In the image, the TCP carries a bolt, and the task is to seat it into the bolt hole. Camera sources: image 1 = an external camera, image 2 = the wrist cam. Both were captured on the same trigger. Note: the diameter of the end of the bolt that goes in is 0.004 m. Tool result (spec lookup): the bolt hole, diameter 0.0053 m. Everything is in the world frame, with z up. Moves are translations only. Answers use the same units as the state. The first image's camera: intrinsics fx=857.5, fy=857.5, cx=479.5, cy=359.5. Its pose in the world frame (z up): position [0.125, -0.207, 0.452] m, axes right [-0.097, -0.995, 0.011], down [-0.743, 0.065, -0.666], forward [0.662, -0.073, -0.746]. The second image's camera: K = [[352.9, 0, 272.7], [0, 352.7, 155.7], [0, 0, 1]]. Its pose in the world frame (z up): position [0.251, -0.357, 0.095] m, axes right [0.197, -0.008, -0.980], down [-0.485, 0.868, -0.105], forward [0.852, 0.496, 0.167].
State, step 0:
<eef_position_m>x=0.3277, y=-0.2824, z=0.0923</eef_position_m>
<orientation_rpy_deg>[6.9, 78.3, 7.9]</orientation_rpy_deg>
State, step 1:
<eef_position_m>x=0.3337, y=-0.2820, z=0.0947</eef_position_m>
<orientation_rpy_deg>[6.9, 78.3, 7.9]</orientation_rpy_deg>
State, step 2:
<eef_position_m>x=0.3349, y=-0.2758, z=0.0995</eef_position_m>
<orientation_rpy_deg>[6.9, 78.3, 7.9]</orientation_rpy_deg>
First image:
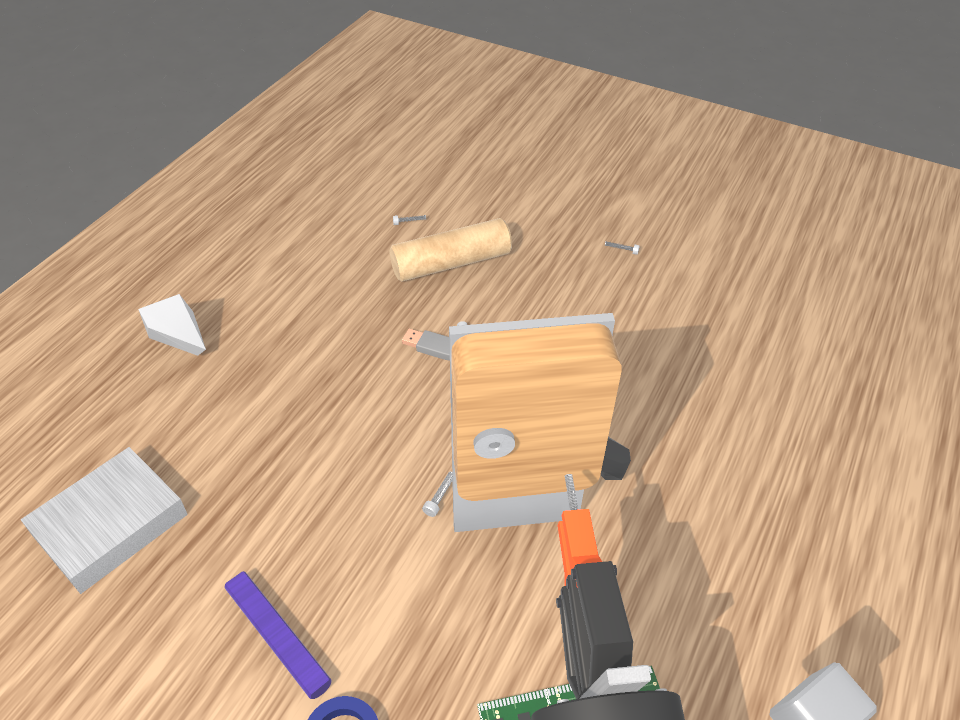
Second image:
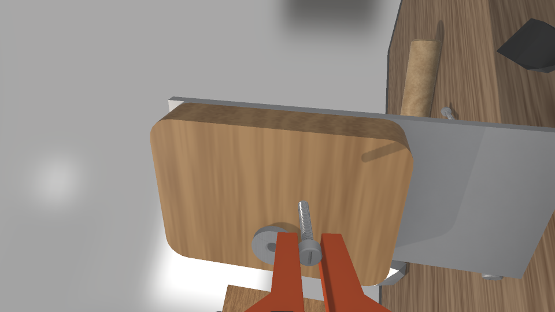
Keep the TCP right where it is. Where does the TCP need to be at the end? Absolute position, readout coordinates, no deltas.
x=0.3349, y=-0.2758, z=0.0995
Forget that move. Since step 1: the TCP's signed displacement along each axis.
x=0.0012, y=0.0062, z=0.0048
